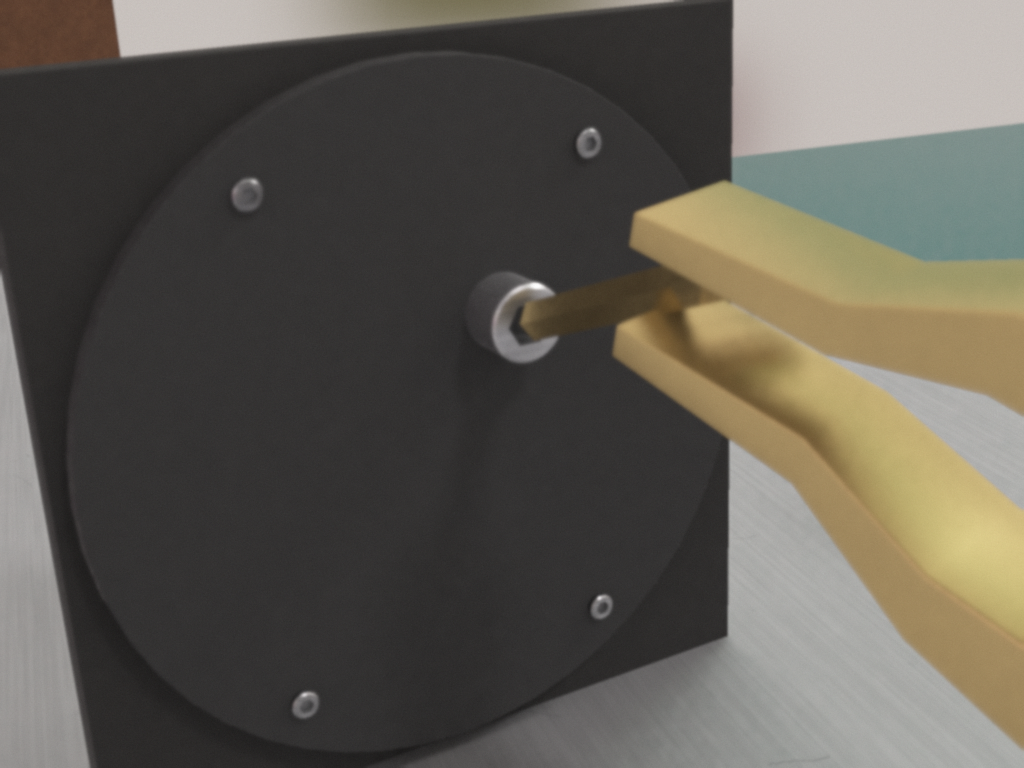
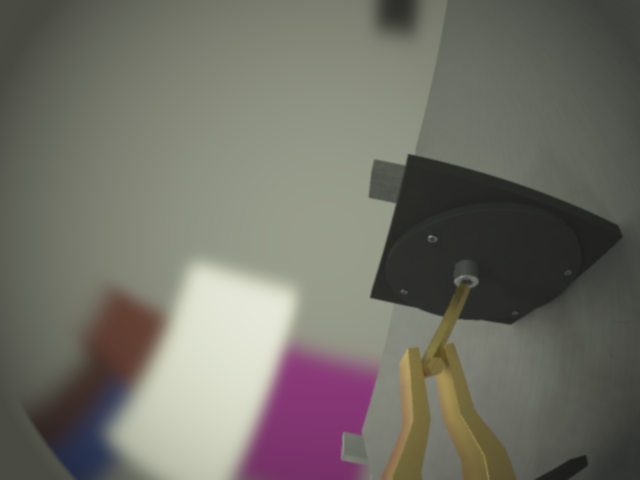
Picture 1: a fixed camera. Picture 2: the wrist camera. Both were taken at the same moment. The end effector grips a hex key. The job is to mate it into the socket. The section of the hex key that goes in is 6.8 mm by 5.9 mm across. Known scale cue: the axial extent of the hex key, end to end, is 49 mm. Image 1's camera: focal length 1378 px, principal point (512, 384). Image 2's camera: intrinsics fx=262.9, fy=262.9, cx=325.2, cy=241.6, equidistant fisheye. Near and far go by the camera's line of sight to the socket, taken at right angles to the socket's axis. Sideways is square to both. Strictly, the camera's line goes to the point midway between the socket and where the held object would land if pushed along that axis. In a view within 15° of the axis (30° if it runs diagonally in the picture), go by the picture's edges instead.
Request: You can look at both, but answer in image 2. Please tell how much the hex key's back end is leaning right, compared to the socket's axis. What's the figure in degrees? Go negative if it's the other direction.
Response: -19.0
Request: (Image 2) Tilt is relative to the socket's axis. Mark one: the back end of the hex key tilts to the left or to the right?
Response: left
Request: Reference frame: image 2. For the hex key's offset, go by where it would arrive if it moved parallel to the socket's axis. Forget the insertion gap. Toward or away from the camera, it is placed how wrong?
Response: Too much toward the camera
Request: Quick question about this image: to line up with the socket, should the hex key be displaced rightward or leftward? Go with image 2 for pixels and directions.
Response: It should be displaced rightward.
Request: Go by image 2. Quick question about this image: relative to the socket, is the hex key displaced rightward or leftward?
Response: It's displaced leftward.
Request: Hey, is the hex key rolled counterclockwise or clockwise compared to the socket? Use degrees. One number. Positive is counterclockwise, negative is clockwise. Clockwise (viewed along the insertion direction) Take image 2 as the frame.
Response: 0.0
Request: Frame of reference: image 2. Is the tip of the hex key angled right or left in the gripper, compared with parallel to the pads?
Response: right
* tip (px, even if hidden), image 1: (538, 320)
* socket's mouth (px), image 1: (529, 324)
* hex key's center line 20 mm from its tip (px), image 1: (604, 304)
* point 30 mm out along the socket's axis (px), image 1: (641, 378)
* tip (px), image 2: (464, 286)
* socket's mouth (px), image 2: (466, 282)
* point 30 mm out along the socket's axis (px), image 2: (464, 341)
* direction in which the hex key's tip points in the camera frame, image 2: [0.59, -0.67, 0.44]
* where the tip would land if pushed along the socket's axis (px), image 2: (464, 281)
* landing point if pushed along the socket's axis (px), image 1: (529, 315)
